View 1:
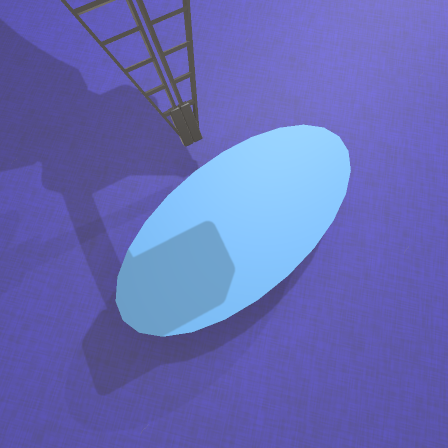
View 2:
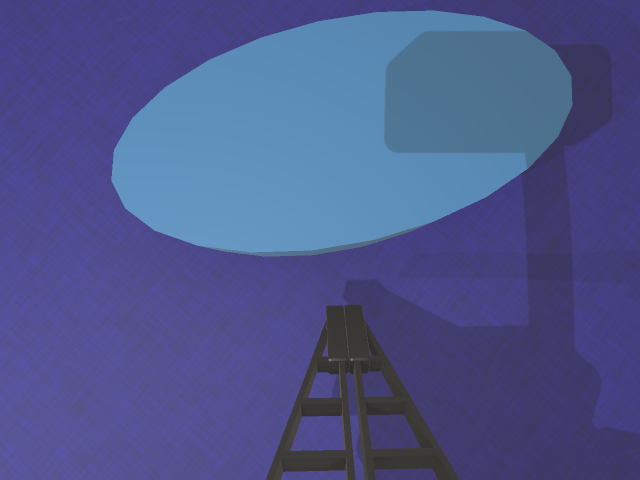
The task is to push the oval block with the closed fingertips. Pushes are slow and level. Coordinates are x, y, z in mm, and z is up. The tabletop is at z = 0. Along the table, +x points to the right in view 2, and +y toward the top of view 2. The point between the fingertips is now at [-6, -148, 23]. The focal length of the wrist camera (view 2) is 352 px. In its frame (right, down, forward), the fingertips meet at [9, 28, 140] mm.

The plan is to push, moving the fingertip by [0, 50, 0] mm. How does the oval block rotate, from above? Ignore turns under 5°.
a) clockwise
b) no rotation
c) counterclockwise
b

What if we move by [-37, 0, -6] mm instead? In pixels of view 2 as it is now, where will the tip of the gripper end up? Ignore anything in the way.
[253, 310]

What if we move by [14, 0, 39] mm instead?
[404, 327]
